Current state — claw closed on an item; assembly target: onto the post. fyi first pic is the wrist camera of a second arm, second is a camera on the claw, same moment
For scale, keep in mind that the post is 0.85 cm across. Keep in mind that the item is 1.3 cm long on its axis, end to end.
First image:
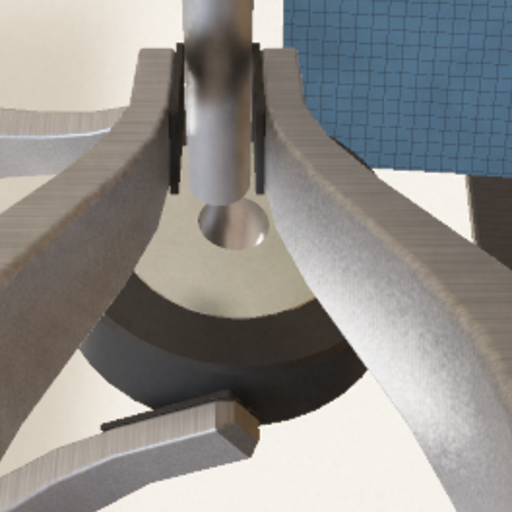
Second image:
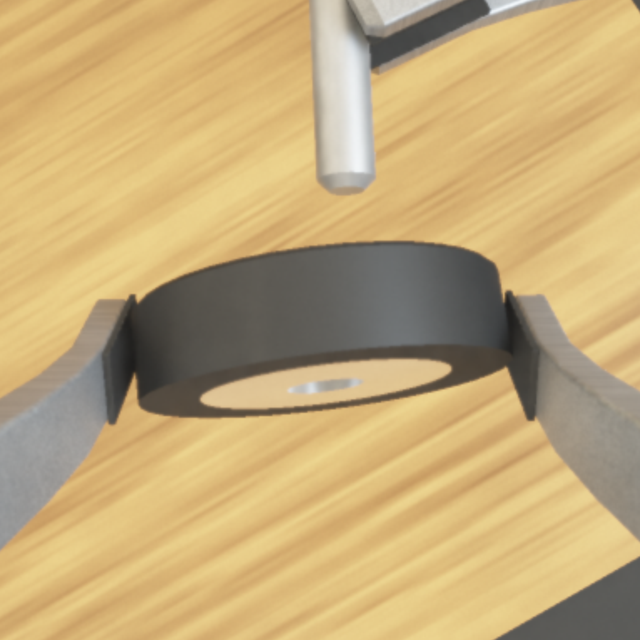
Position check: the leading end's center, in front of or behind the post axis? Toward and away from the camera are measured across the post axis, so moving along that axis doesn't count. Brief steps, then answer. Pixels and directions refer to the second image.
The second image: leading end at (314, 295), post at (346, 191)
The first image: leading end at (233, 222), post at (219, 188)
Let g be the gap along the axis, d the offset away from the second image's camera, and s the offset to the right in the second image
s ≈ -5.2 mm
In the second image it looks 14.4 mm out along the axis: 0.97 g + 0.25 d = 14.4
In the first image it looks 2.1 mm across the axis (right is positive): 1.0 d - 0.03 s = 2.1
Solving: g = 14.3 mm, d = 1.9 mm
=> behind
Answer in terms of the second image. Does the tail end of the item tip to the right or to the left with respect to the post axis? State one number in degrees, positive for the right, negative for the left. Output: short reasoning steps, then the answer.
Leading end at (314, 295)
10 mm back along its center line: (323, 364)
If it were straight, that would be at (317, 365)
The difference has a component of 6.0 px to the right
At about 7.16 px/mm, that's 6.0 / 7.16 = 0.8 mm
Its tail end leans asin(0.8 / 10) = 5° that way, so its leading end points to the left
=> +5
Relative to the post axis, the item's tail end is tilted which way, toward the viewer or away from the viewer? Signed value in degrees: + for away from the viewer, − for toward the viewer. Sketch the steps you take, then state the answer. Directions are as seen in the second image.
If it were straight, the item would be seen about 81° from end-on
It's seen about 76° from end-on
Its tail end leans 81 - 76 = 5° toward the viewer, so its leading end points away from the viewer
=> -5
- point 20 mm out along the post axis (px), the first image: (220, 273)
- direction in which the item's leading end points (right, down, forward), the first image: [0.08, -0.78, -0.62]
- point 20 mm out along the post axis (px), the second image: (353, 331)
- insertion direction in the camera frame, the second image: [-0.04, -0.99, 0.16]
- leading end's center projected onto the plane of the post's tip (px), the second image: (310, 195)
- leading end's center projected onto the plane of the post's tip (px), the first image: (233, 159)
